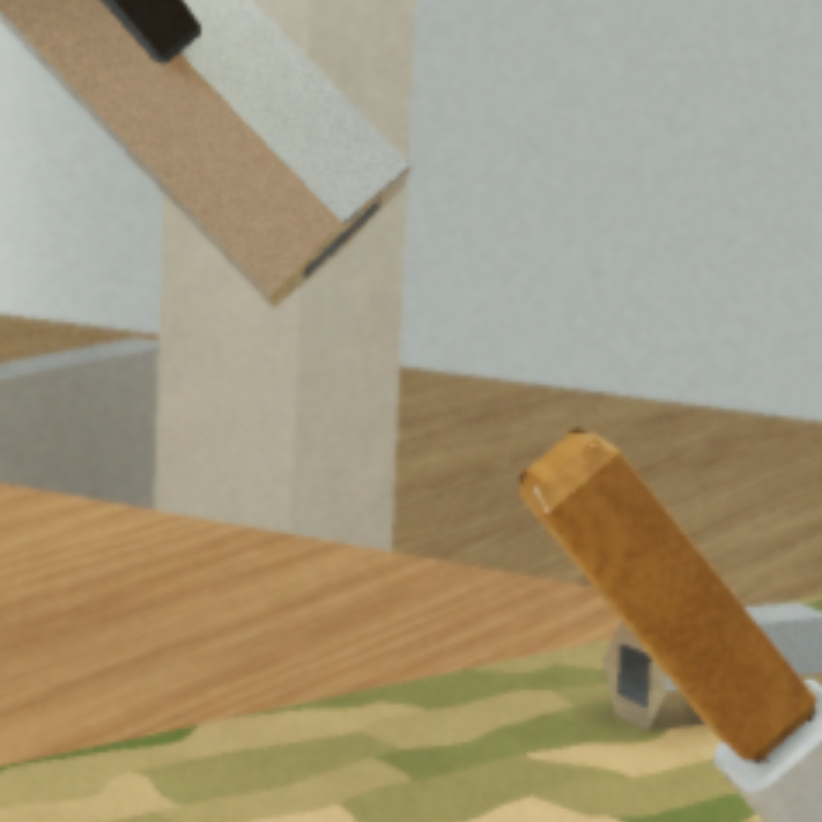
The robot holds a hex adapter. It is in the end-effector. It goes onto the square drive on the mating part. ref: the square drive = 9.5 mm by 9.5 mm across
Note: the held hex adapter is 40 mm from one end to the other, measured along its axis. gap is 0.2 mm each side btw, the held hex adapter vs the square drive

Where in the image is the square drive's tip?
(556, 457)
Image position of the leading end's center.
(341, 239)
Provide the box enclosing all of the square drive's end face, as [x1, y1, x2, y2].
[514, 424, 598, 492]
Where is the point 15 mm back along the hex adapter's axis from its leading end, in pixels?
(233, 125)
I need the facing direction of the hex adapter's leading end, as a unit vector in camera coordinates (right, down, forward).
[0.69, 0.72, -0.07]
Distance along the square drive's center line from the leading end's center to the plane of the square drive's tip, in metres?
0.0296 m
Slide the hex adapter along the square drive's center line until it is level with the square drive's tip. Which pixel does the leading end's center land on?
(529, 470)
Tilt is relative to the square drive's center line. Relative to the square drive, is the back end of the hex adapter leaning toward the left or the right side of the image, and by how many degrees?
Toward the left side, 4.7 degrees
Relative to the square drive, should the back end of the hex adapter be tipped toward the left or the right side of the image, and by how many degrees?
Toward the right side, 4.7 degrees
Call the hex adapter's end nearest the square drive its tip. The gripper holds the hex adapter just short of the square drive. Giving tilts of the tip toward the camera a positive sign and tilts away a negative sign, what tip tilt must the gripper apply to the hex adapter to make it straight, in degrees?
-17.0°
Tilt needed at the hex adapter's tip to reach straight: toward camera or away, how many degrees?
Away, 17.0°
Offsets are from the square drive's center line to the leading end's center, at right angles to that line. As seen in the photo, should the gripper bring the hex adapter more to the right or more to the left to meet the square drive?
It should bring it more to the right.
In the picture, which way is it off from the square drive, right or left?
left
